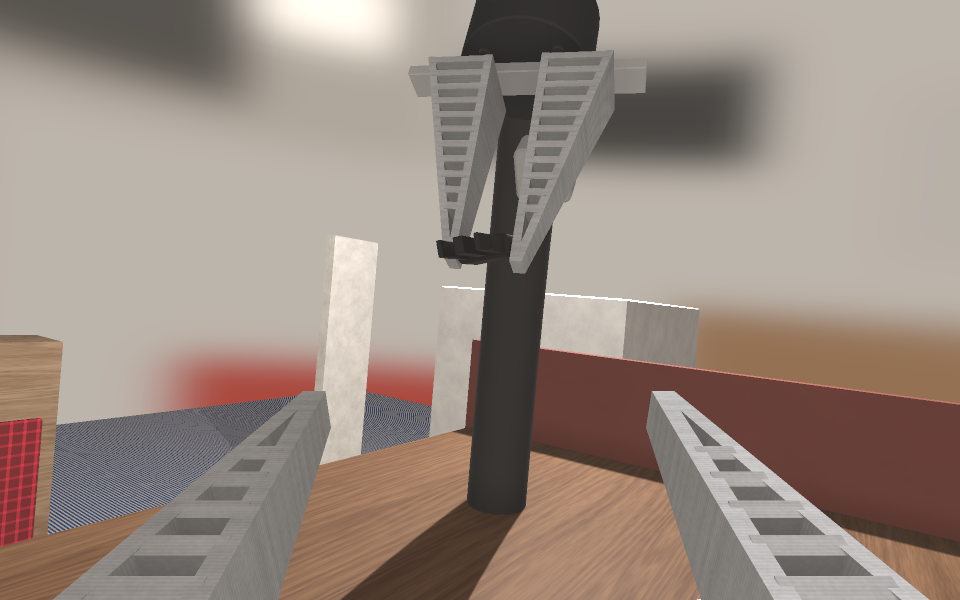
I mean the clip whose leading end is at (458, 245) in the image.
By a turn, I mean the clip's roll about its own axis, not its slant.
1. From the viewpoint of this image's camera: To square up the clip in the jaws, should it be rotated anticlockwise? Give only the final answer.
no
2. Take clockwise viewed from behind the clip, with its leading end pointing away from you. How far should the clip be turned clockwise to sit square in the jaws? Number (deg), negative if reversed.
-14
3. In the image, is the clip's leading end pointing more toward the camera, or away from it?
toward
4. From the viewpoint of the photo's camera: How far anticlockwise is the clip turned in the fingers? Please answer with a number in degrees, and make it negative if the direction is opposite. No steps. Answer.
14
